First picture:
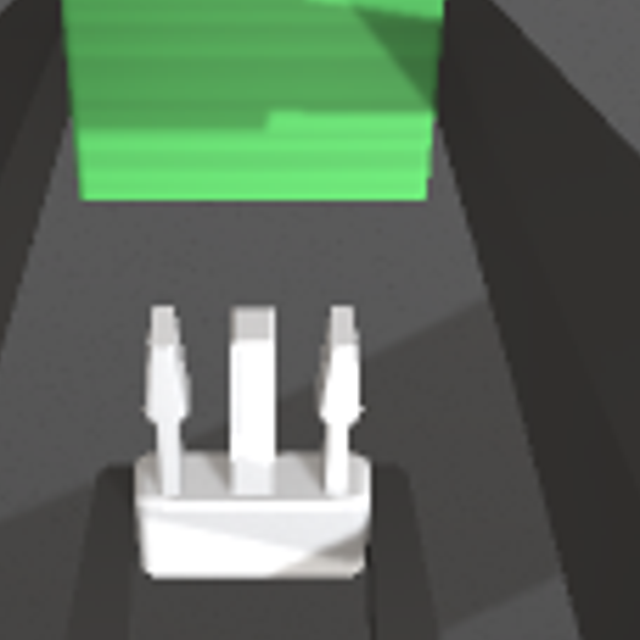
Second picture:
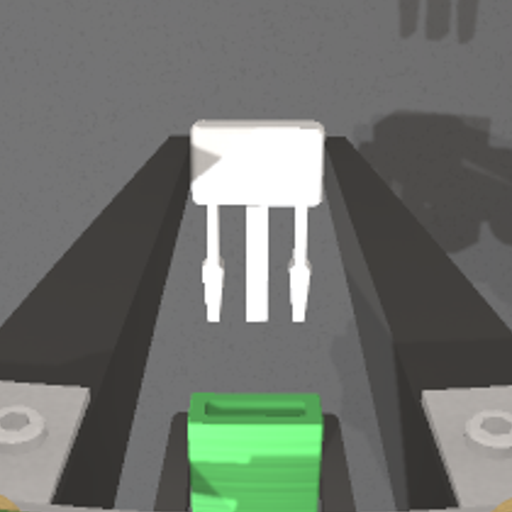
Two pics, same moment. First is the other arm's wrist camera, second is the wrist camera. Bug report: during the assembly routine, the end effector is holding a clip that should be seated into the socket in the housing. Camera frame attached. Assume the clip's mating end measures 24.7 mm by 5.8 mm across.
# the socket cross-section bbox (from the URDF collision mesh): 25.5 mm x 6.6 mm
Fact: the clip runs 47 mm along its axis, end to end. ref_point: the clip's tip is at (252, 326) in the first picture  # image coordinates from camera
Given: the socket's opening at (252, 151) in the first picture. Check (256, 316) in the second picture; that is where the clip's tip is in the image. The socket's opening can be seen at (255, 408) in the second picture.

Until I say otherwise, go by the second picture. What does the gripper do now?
It's lined up and straight, so slide it straight in.
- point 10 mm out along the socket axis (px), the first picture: (252, 221)
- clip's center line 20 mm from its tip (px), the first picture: (252, 433)
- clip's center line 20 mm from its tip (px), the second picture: (257, 238)
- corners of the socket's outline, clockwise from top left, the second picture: (205, 400), (305, 401), (306, 416), (204, 415)
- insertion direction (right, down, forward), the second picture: [-0.01, 0.97, 0.24]
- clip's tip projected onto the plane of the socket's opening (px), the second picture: (255, 408)
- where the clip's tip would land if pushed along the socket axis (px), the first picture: (252, 151)
